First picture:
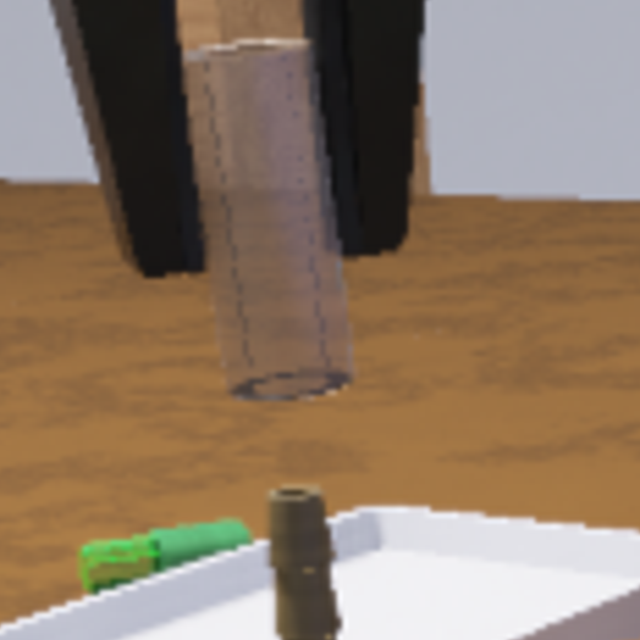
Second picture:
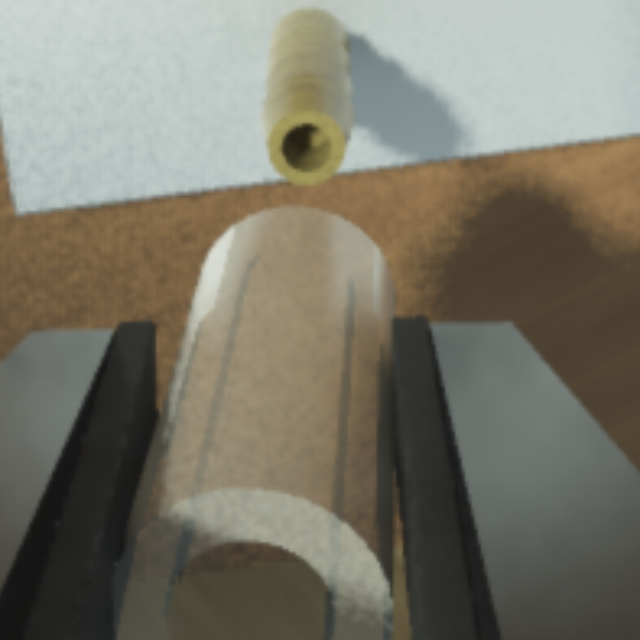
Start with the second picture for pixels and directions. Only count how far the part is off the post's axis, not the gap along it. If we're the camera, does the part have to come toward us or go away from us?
toward us
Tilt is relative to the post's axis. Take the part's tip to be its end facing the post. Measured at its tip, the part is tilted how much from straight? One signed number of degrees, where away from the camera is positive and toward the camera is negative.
-3°
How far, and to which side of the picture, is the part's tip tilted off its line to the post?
3° to the right
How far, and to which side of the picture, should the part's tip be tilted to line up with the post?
3° to the left
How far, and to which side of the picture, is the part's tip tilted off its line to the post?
3° to the right
